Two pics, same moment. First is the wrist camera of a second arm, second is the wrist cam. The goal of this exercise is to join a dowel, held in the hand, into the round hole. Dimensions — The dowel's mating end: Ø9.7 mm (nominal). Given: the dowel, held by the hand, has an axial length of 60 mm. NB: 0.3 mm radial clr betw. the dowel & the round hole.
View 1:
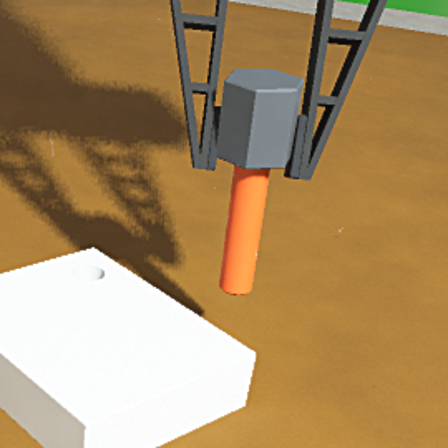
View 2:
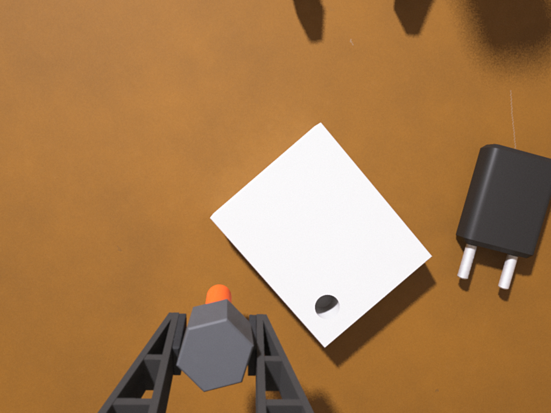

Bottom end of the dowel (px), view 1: (234, 288)
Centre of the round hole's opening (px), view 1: (88, 272)
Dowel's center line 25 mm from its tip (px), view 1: (246, 208)
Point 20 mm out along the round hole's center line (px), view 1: (93, 210)
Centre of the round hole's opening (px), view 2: (327, 306)
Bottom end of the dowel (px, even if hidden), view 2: (219, 296)
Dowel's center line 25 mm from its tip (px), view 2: (217, 315)
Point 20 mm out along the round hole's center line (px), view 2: (336, 322)
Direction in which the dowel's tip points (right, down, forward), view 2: [-0.10, -0.08, 0.99]
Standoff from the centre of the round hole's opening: 2.3 mm
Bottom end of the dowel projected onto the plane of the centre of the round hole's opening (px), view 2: (219, 294)
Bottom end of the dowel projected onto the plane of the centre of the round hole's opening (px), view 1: (233, 295)
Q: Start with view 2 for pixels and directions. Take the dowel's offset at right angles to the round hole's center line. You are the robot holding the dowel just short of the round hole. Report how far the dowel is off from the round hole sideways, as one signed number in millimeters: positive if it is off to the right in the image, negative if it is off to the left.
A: -41.8 mm
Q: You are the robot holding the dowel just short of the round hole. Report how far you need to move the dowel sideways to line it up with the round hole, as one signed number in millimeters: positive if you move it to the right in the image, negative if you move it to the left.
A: +41.8 mm
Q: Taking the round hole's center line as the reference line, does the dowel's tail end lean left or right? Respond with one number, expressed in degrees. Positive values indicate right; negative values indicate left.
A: 2
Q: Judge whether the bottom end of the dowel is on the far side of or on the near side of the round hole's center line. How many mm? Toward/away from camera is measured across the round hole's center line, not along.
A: Near side, 13.4 mm
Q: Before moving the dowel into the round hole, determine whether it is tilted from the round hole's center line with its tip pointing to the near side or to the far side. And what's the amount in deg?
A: 0°
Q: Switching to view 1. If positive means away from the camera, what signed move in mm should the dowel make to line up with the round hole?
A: +2.2 mm
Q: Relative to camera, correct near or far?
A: Far
